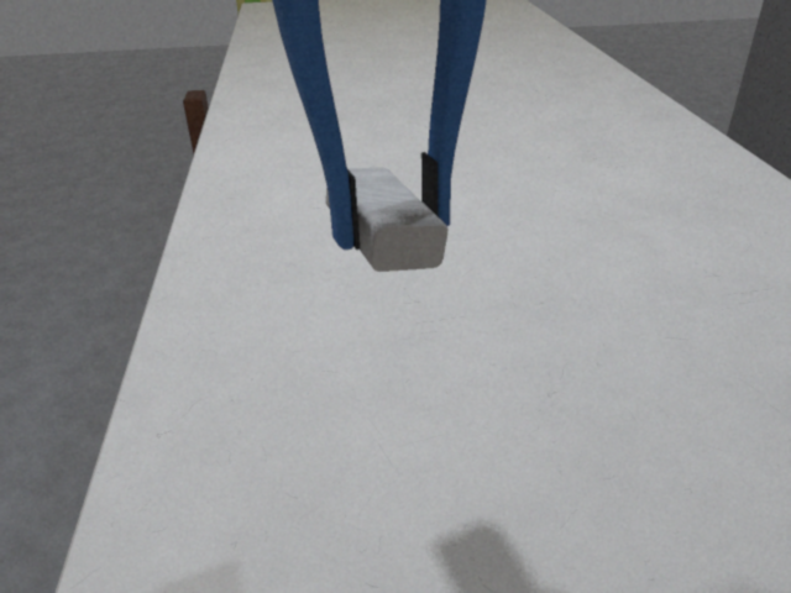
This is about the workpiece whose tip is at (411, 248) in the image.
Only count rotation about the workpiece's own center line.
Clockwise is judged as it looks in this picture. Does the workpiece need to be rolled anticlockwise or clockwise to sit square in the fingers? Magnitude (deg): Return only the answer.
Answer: anticlockwise, 10 degrees
